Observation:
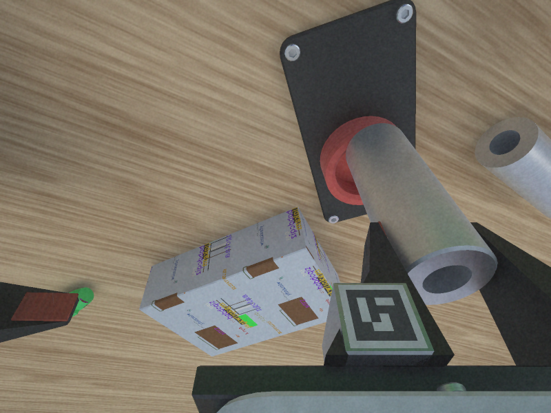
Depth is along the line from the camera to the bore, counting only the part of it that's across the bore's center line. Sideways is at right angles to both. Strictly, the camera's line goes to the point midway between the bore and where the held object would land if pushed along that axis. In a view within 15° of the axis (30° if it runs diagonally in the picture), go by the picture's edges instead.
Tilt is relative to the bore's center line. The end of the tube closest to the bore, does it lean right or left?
It leans right.
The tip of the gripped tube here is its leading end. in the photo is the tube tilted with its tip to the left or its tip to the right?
right
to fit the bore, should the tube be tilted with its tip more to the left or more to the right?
left
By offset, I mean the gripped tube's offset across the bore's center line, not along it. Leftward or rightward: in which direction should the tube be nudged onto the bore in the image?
Leftward
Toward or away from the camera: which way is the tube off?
Toward the camera
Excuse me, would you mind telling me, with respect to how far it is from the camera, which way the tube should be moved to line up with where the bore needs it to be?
Farther from the camera
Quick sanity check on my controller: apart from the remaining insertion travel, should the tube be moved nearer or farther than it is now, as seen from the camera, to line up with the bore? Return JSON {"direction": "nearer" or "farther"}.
{"direction": "farther"}
